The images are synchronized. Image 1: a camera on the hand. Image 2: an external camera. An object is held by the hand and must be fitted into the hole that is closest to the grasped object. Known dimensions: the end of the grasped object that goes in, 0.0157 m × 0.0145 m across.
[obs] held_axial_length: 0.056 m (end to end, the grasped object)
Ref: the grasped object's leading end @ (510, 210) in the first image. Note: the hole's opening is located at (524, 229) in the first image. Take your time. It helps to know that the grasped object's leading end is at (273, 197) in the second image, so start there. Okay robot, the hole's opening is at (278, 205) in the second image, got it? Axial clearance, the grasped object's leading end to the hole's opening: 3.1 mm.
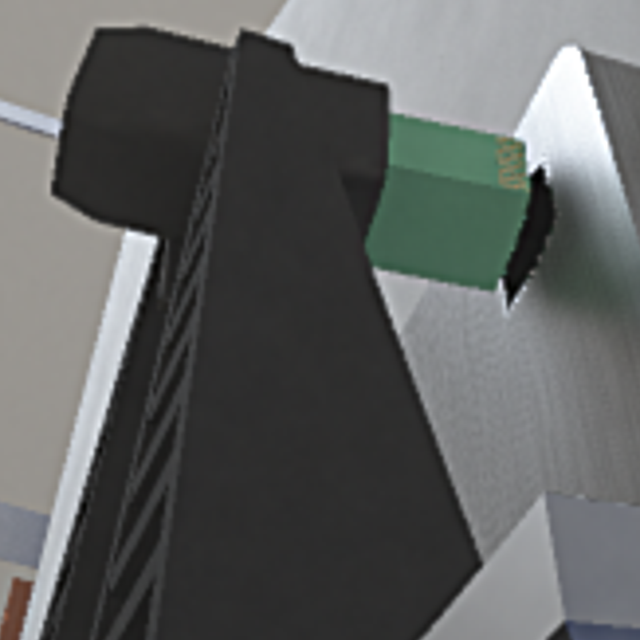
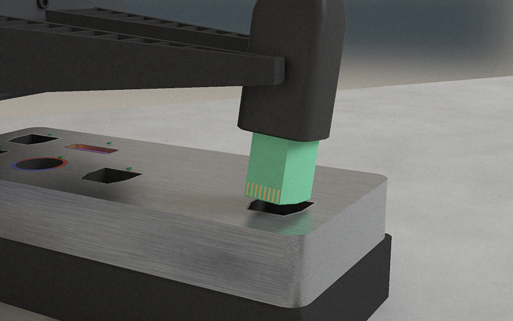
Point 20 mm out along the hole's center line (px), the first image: (378, 191)
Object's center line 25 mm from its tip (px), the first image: (316, 169)
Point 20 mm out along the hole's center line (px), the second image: (278, 136)
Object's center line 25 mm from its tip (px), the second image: (286, 108)
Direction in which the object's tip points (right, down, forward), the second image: [-0.14, 0.98, 0.17]
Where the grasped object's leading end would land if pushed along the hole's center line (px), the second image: (273, 207)
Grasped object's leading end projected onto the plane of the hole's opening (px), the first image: (533, 216)

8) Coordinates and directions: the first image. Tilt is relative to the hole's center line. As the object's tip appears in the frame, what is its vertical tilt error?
Tip tilted up

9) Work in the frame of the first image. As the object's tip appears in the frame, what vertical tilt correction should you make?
Tip tilted down

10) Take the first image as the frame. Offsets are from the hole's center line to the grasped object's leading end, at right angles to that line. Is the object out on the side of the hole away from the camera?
No

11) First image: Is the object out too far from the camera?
No

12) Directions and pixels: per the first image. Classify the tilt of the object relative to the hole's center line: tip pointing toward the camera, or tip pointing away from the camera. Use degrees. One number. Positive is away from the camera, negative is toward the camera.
-8

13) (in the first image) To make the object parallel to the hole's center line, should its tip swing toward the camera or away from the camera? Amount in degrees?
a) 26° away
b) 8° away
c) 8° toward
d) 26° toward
b

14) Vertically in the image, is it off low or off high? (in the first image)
High
